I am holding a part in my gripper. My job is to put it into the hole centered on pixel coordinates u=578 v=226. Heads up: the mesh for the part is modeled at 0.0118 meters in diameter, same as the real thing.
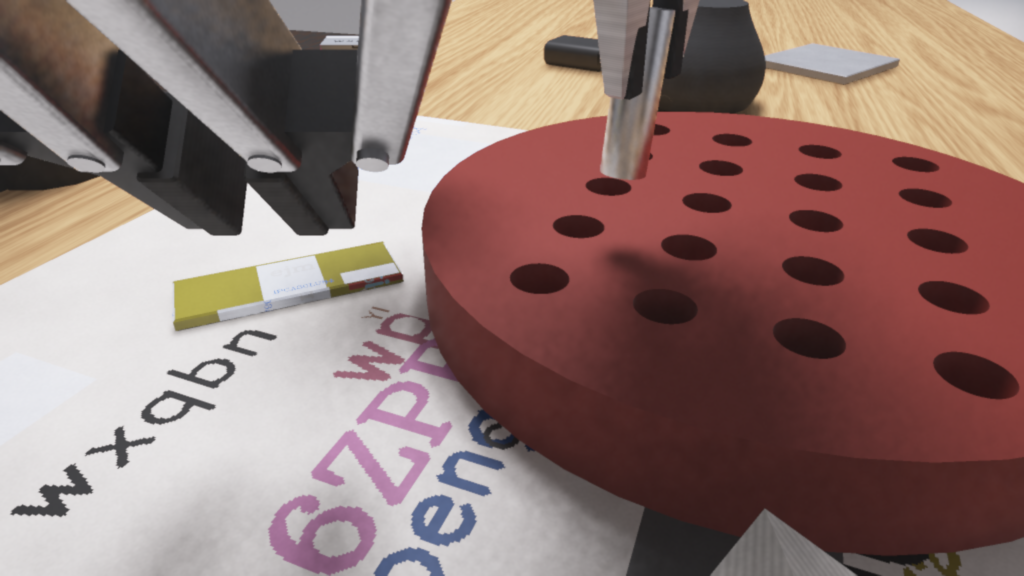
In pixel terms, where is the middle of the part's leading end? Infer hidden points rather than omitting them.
(622, 172)
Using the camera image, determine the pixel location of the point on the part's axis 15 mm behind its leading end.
(632, 113)
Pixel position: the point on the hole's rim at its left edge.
(552, 224)
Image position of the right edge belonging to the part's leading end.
(645, 175)
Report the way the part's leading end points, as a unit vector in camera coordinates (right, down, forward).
[-0.08, 0.89, 0.45]
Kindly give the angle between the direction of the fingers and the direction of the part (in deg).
9°
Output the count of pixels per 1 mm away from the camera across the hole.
1.6
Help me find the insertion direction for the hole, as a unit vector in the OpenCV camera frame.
[-0.01, 0.85, 0.53]
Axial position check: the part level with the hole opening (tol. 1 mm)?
No
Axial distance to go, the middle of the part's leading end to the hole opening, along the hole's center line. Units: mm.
20.5 mm
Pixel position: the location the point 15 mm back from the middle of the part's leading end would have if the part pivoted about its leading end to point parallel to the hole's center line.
(628, 114)
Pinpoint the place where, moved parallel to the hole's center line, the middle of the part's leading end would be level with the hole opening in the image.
(615, 243)
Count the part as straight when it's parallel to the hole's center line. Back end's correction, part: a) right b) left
b
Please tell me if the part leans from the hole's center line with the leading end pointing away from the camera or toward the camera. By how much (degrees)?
Toward, 6°
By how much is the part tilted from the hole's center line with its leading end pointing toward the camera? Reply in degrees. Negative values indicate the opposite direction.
6
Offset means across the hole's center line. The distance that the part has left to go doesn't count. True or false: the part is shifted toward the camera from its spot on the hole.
True
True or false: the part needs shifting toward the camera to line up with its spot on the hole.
False
